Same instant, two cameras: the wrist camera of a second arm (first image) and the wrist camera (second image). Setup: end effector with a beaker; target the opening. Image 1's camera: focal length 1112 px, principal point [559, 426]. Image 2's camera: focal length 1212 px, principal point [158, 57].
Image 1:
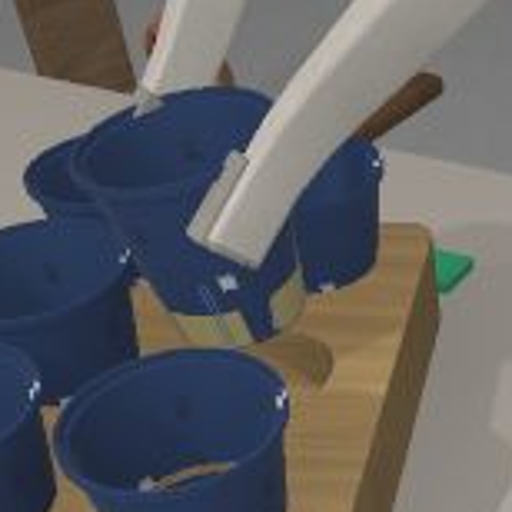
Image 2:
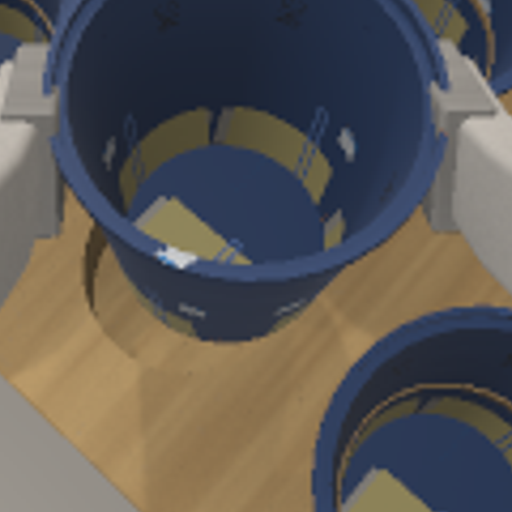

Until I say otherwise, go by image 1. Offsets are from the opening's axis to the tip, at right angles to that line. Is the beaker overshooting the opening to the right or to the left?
left
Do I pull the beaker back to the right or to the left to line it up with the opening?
right
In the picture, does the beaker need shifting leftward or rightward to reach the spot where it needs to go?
It needs shifting rightward.
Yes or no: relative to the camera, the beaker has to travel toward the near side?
Yes
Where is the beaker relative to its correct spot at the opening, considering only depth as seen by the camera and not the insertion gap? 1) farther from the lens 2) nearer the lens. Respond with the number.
1
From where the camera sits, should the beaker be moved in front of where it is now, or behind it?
in front
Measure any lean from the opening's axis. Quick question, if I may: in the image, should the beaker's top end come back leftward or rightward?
It should come back 6.9° rightward.
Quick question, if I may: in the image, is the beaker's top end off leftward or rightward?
It is off 6.9° leftward.
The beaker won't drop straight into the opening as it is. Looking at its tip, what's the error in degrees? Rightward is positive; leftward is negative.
+6.9°
